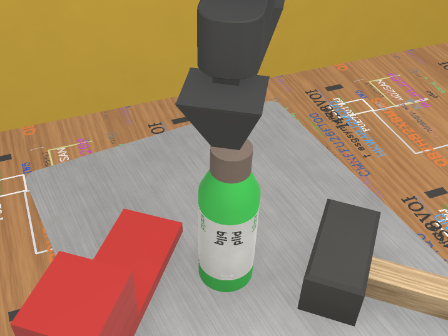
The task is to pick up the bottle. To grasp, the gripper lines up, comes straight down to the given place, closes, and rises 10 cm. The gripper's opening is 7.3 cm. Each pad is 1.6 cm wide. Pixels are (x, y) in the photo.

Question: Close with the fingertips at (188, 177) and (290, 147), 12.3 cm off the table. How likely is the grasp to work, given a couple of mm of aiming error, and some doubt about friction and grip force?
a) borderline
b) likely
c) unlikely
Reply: a
